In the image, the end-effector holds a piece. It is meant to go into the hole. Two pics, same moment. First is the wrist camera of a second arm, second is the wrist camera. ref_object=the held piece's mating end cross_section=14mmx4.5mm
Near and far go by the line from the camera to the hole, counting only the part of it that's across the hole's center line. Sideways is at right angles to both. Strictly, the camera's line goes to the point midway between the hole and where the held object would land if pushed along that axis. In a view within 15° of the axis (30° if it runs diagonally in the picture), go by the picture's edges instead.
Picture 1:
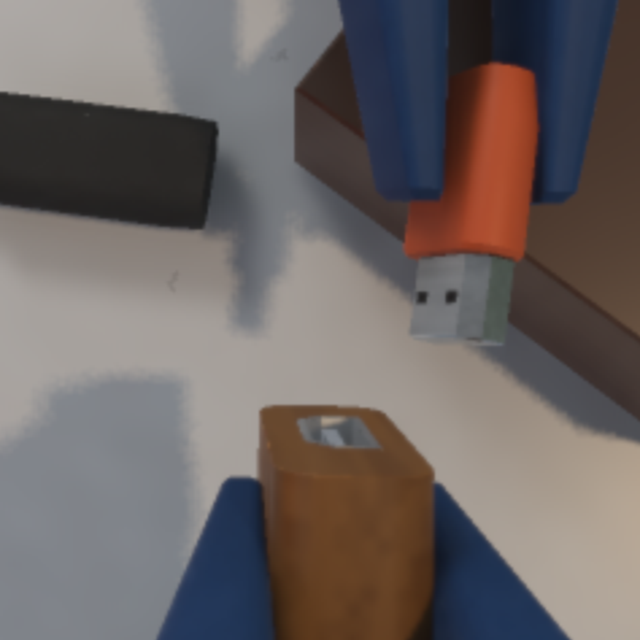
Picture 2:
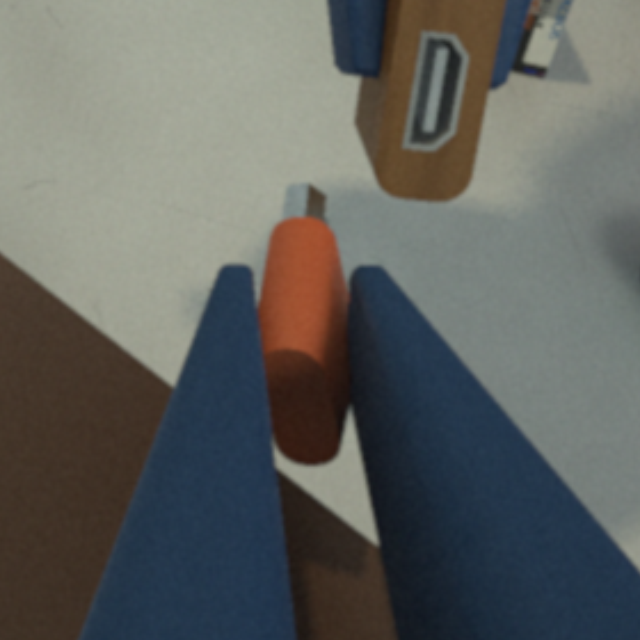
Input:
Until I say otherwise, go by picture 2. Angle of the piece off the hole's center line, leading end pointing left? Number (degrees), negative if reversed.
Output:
-12
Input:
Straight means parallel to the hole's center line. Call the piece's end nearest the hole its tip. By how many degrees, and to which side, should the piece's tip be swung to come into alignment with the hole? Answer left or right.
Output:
12 degrees, left
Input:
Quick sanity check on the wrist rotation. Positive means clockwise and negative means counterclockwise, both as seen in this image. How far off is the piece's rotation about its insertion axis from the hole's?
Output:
-19°
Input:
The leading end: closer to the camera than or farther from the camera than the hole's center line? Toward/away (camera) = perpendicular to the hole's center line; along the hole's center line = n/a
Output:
farther
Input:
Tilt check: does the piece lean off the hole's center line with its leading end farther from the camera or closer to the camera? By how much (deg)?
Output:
closer, 3°
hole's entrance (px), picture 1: [334, 431]
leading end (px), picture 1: [449, 341]
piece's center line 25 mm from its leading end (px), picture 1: [478, 117]
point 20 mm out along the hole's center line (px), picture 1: [338, 212]
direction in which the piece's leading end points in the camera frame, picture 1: [-0.18, 0.96, -0.24]
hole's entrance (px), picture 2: [436, 93]
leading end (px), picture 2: [316, 229]
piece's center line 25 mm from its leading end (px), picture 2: [301, 377]
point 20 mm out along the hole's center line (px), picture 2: [480, 159]
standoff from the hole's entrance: 6.7 mm
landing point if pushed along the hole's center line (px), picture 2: [310, 204]
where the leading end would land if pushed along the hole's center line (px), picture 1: [449, 405]
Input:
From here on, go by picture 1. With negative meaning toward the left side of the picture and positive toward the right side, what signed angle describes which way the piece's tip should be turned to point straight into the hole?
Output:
+7°
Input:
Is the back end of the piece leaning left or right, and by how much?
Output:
Right, 7°
